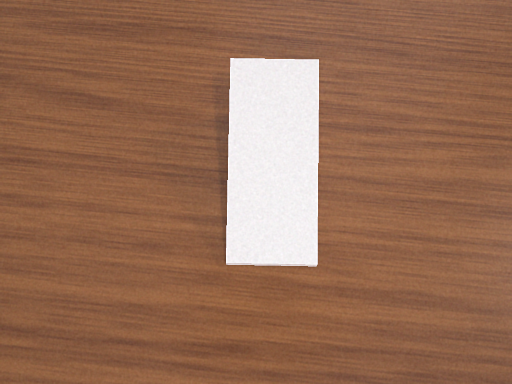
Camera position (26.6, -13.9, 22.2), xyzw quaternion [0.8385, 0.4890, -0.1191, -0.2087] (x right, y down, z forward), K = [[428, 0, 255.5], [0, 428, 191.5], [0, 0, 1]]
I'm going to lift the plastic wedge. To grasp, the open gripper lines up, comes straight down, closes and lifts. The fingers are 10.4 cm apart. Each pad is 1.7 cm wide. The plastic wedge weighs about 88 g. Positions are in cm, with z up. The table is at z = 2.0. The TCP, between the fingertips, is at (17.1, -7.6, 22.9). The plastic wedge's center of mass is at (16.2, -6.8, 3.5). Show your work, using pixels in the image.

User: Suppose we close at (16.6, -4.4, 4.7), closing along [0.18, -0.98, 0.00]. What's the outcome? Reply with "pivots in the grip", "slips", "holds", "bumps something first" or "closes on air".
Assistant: Open fingertips: (239, 177) and (387, 71)
Their height above the table: 2.7 cm
Way in: clear.
The fingers overlap it by 1.1 cm from their tips.
They meet a corner or a slope.
That's too steep for friction to hold.
Answer: slips
